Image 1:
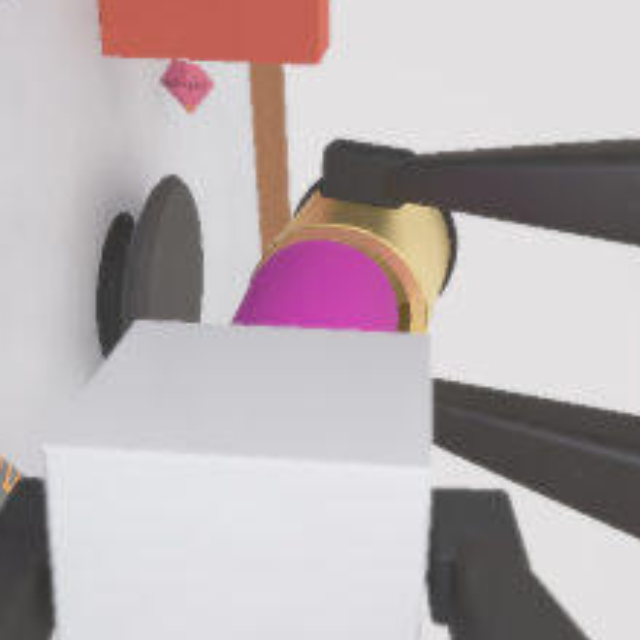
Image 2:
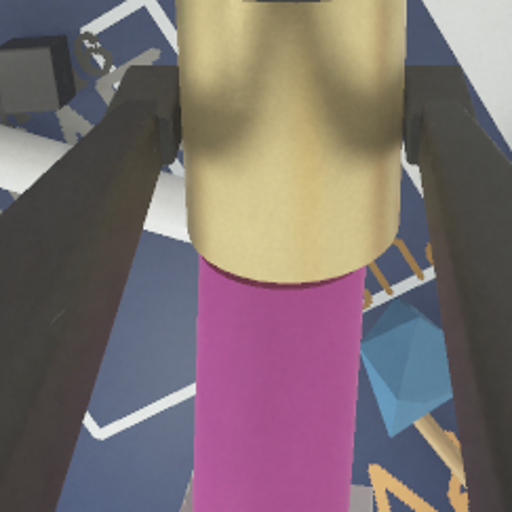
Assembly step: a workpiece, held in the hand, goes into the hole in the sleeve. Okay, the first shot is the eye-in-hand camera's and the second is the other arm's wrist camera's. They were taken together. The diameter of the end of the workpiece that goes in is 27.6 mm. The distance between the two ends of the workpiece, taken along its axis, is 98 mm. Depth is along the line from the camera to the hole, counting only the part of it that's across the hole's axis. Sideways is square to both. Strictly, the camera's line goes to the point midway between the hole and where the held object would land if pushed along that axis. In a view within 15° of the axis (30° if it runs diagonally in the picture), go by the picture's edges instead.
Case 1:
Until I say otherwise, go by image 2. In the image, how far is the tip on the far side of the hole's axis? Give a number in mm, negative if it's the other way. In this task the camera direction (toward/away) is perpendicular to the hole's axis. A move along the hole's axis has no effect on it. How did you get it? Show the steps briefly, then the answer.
Image 2: tip at [283, 244], hole at [293, 218]
Image 1: tip at [320, 315], hole at [335, 314]
Let g be the gap along the axis, d the offset away from image 2's camera, and s the offset to the right in image 2
s ≈ -1.7 mm
In image 2 it looks 4.1 mm out along the axis: 0.85 g - 0.53 d = 4.1
In image 1 it looks -2.2 mm across the axis (right is positive): -0.96 d + 0.29 s = -2.2
Solving: g = 5.9 mm, d = 1.8 mm
Answer: 1.8
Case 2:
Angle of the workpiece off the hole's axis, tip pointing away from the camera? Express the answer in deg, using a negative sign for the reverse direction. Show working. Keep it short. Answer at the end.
Tip at [283, 244]
30 mm back along its center line: [276, 404]
If it were straight, that would be at [285, 392]
The difference has a component of 13.5 px towards the camera
At about 4.37 px/mm, that's 13.5 / 4.37 = 3.1 mm
Its back end leans asin(3.1 / 30) = 6° that way, so its tip points away from the camera
Answer: 6
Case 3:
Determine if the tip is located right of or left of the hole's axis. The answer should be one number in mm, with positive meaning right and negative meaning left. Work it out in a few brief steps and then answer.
Tip at [283, 244], hole at [293, 218]
Gap along the axis ≈ 6.0 mm
Pushed straight in, it lands at [283, 212]
Its miss has a component of 10.5 px left
Scale that way ≈ 6.15 px/mm
Offset = 10.5 / 6.15 = 1.7 mm
Answer: -1.7
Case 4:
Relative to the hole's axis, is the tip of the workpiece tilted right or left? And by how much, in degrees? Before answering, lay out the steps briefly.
Tip at [283, 244]
30 mm back along its center line: [276, 404]
If it were straight, that would be at [285, 392]
The difference has a component of 9.4 px left
At about 5.74 px/mm, that's 9.4 / 5.74 = 1.6 mm
Its back end leans asin(1.6 / 30) = 3° that way, so its tip points right
Answer: 3 deg right
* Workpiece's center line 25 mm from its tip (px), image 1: [307, 364]
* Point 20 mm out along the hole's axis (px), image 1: [313, 355]
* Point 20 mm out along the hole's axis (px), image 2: [294, 322]
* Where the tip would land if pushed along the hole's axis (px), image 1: [327, 303]
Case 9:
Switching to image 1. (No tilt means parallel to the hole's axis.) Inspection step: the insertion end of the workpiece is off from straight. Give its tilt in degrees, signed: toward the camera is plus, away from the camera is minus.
-5°
